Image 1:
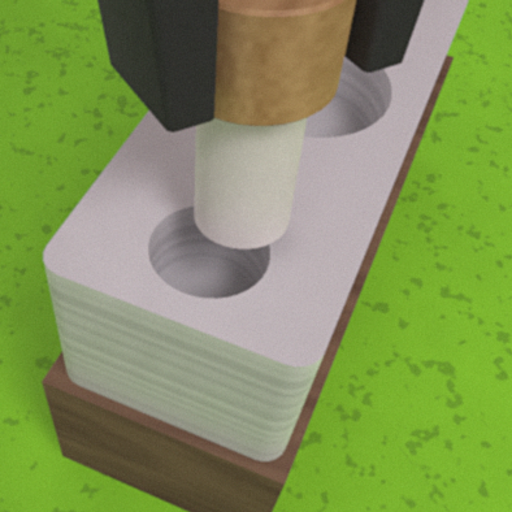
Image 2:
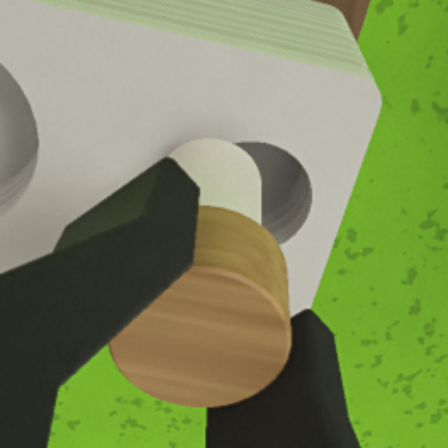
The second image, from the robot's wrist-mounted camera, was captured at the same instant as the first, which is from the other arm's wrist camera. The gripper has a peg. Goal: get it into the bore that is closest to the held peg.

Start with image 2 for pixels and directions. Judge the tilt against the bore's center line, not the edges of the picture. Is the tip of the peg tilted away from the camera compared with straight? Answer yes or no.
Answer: no
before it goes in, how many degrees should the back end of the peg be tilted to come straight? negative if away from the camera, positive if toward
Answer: +3°
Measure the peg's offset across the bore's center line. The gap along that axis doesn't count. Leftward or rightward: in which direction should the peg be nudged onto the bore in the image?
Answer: Rightward
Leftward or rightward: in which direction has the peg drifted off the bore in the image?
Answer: Leftward
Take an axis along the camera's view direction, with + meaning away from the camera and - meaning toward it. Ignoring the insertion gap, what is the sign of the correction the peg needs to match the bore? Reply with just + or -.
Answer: +
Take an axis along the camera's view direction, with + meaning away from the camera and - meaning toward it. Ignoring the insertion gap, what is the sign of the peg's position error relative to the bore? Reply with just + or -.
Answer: -
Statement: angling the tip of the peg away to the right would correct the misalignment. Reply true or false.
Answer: false
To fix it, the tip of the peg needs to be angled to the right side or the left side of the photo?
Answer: It needs to be angled to the left side.
